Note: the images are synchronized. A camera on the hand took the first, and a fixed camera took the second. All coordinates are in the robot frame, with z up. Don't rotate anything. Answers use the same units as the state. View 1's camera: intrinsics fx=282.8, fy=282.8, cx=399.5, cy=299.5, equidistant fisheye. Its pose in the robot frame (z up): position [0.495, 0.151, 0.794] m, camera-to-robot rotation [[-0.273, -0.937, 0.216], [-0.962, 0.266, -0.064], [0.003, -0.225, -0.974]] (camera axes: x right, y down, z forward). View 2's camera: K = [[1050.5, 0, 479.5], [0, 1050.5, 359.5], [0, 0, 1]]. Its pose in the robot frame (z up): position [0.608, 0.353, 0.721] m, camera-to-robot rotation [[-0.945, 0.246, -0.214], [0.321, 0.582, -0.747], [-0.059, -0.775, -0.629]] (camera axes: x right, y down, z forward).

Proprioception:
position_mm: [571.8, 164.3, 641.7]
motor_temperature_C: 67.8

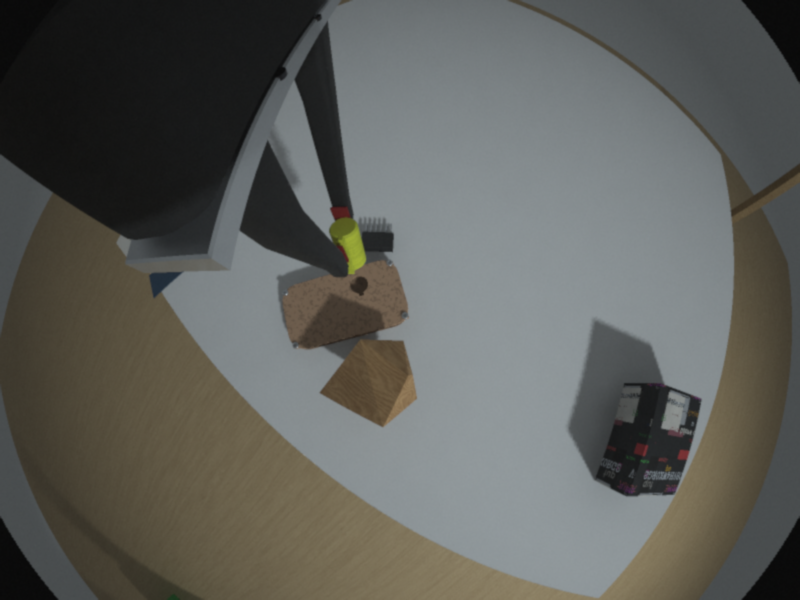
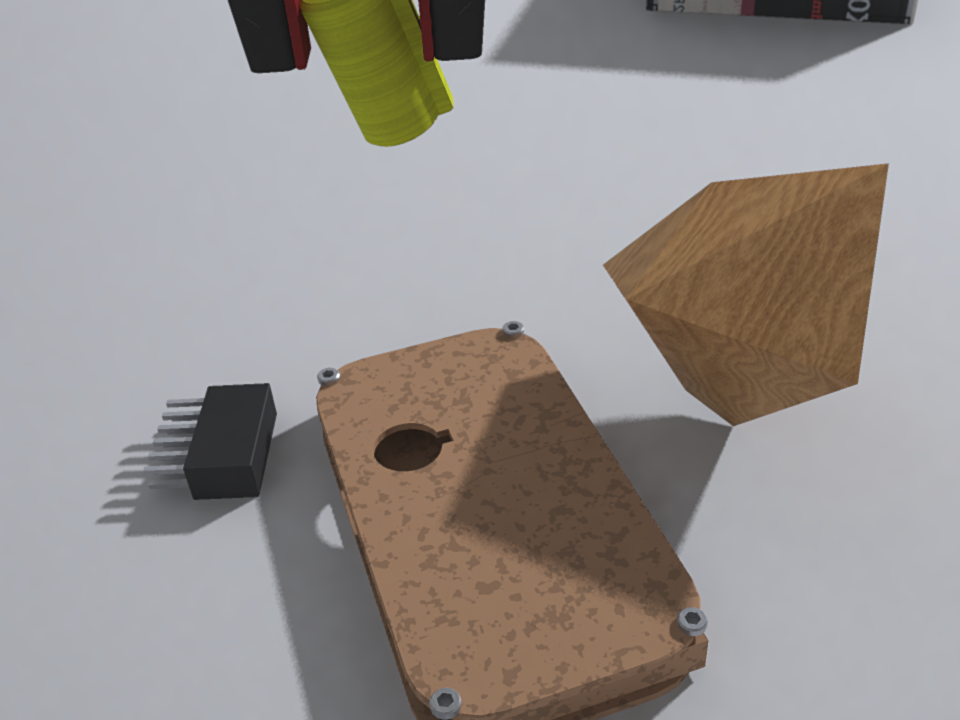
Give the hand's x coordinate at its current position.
571.8
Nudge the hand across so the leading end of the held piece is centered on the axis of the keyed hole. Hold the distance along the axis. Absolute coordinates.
[581.3, 169.8, 641.7]
